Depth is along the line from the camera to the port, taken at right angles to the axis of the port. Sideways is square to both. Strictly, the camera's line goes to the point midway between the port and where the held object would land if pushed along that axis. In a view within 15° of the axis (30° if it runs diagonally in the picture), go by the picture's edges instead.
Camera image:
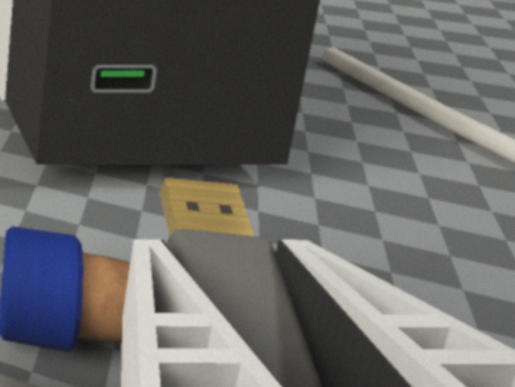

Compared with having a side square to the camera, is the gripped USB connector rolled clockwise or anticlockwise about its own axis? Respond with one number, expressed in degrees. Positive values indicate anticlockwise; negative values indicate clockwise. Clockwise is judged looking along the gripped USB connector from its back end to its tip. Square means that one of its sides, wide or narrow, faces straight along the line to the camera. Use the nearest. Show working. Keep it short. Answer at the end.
Across its tip, its midline runs from (161, 185) to (234, 192)
Square to the camera, that would run from (161, 193) to (235, 183)
So it's rolled about 24° clockwise
So: -24
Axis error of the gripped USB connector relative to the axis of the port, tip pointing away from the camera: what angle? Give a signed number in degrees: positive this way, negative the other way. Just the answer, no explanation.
-10
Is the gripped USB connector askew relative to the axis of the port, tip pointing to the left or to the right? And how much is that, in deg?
right, 19°
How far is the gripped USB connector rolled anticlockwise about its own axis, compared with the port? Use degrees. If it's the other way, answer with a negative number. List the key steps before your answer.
Across its tip, its midline runs from (161, 185) to (234, 192)
Matched to the port, that would run from (161, 185) to (234, 192)
So it's rolled about 0°
So: 0
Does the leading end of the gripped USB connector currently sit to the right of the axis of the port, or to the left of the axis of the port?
left
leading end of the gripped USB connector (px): (197, 188)
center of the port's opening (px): (123, 78)
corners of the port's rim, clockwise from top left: (96, 68), (153, 67), (150, 89), (93, 89)
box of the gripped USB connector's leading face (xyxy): [158, 176, 238, 200]
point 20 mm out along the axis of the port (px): (159, 121)
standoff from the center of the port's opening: 42.9 mm
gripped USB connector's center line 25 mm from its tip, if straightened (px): (275, 284)
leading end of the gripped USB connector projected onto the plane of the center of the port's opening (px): (111, 81)
